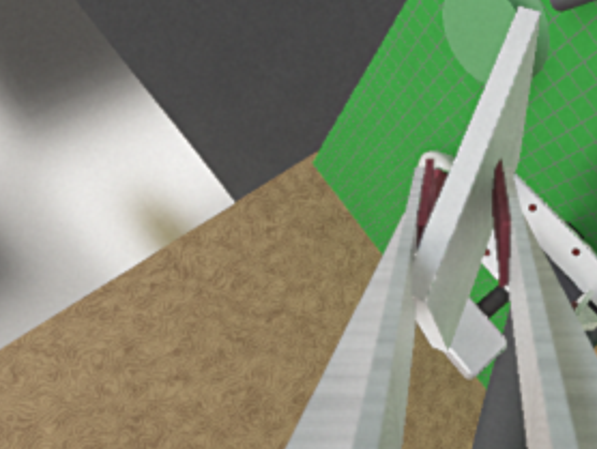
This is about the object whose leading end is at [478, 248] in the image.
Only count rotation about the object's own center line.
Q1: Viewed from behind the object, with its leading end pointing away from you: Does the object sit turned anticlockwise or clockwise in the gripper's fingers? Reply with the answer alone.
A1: Clockwise
